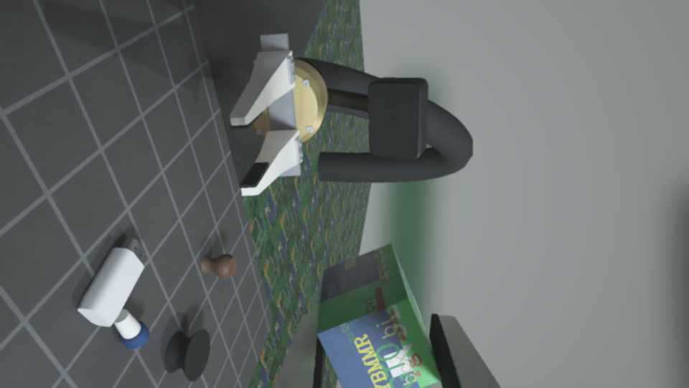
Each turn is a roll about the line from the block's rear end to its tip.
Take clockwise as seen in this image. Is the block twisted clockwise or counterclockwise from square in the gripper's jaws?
Counterclockwise

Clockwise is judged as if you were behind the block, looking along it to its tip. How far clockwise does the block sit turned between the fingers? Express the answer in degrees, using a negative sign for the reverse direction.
-24
